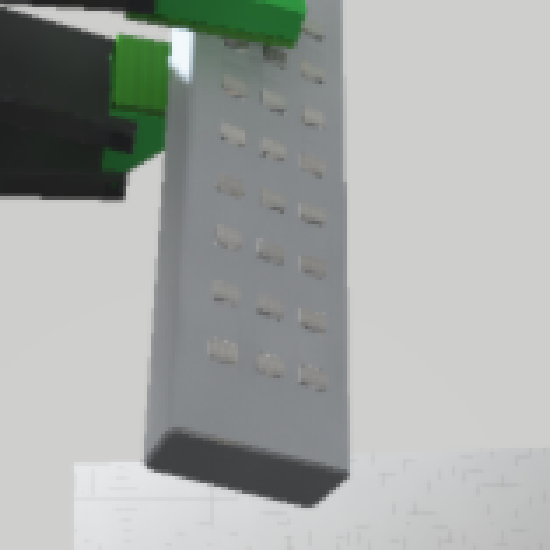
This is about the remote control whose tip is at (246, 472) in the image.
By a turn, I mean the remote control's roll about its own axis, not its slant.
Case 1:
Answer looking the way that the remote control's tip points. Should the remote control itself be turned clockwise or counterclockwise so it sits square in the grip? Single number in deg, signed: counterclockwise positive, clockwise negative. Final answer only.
-12

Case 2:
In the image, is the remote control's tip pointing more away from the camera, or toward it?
toward

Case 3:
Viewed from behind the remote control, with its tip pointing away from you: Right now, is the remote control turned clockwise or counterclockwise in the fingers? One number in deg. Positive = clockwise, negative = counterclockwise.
-12

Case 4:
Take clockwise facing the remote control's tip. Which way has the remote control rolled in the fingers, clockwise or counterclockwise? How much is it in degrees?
clockwise, 12°

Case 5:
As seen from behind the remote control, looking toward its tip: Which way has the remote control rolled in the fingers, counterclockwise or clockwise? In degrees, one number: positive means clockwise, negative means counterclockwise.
-12
